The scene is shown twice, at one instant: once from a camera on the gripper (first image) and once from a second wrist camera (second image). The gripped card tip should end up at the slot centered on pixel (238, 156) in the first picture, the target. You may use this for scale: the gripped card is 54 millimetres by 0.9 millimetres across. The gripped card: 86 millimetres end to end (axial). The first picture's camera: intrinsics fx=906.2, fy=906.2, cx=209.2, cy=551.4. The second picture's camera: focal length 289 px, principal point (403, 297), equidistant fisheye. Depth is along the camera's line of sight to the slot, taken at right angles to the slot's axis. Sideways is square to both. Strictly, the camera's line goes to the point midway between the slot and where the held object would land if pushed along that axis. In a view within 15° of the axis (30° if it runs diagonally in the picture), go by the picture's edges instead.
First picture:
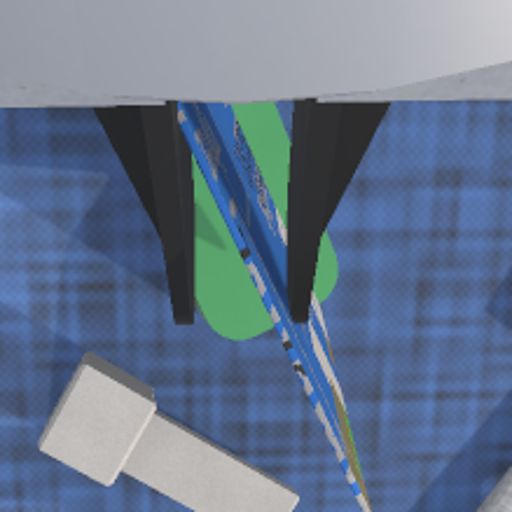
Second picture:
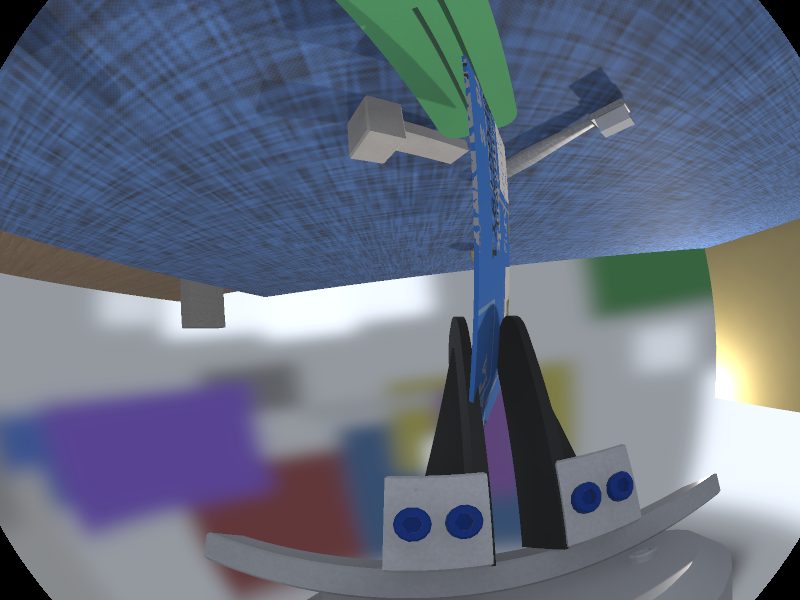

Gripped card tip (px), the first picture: (261, 180)
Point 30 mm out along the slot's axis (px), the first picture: (259, 143)
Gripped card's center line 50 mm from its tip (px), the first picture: (268, 243)
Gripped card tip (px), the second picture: (489, 112)
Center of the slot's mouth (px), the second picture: (472, 70)
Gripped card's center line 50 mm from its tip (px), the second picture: (497, 288)
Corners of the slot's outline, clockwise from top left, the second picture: (438, 2), (444, 0), (491, 118), (488, 119)
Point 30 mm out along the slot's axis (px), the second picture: (501, 149)
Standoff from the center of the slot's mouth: 13.3 mm
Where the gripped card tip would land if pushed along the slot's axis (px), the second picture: (478, 82)
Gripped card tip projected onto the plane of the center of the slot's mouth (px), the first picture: (252, 183)

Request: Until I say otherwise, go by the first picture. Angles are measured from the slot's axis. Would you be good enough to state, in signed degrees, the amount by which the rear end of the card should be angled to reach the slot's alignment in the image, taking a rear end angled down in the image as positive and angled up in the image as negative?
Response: -12°

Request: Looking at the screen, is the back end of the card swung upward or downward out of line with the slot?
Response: downward

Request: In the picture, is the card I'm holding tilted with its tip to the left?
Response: No

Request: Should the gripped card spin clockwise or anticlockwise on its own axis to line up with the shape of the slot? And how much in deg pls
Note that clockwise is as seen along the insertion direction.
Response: Clockwise, 1°

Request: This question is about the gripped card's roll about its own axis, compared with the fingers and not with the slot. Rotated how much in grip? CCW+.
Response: +26°

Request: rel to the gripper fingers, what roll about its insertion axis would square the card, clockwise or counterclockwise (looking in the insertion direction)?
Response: clockwise

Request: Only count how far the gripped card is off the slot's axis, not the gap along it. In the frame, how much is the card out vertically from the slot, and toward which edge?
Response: 5.0 mm, toward the bottom edge

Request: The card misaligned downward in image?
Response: Yes
